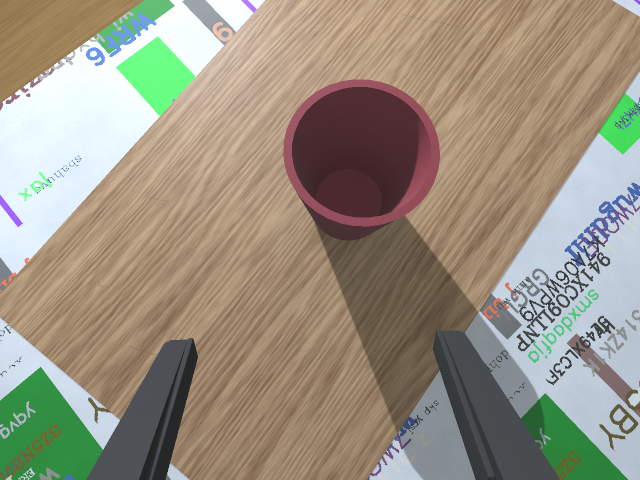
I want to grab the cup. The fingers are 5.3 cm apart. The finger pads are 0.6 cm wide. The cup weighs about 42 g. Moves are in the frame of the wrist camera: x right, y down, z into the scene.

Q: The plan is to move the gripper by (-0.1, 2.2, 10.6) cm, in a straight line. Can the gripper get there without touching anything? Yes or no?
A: Yes

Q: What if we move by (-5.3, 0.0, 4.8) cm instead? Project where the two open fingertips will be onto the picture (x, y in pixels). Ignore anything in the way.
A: (78, 311) and (238, 306)

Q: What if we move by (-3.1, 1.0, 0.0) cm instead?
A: (55, 391) and (295, 383)

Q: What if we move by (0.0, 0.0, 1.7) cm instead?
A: (214, 331) and (417, 324)

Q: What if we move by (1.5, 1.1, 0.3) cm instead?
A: (266, 390) and (496, 381)
